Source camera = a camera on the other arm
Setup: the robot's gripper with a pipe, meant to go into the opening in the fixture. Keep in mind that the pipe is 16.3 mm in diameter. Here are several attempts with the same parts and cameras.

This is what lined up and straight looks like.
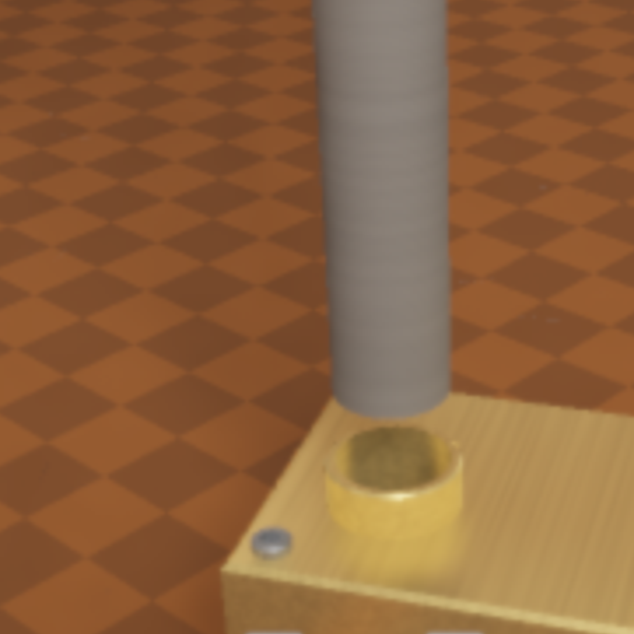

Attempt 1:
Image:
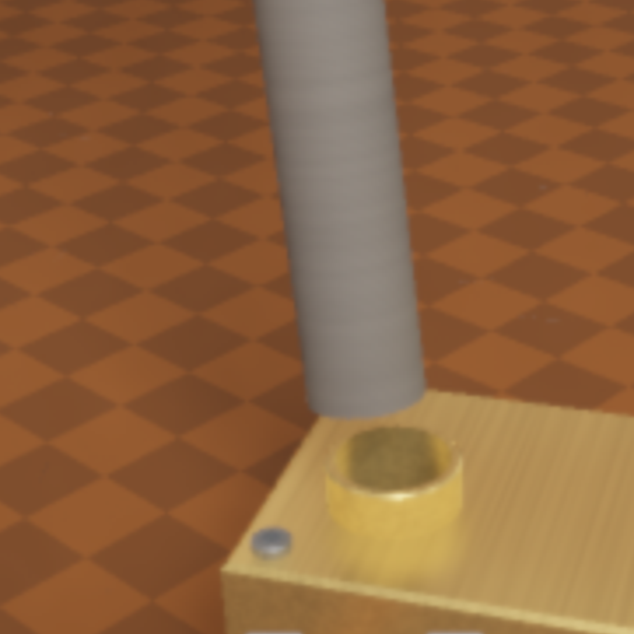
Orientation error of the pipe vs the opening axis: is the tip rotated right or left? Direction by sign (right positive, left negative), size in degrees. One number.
4.5

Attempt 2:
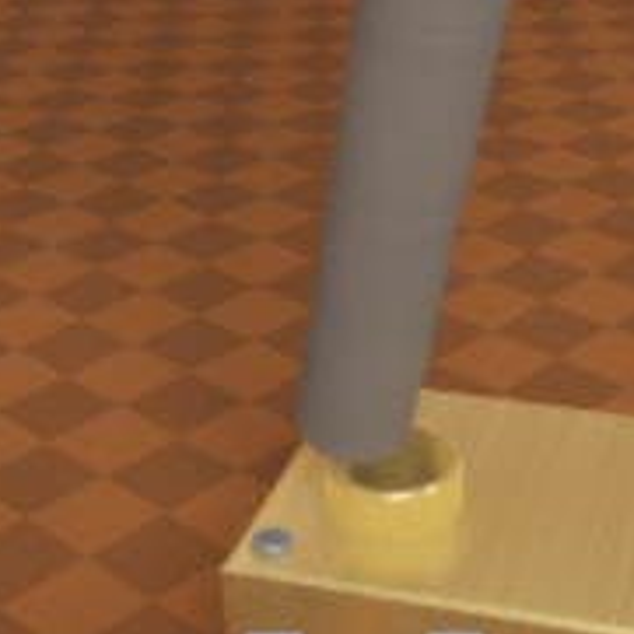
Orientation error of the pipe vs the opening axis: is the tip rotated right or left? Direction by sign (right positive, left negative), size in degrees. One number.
-8.9
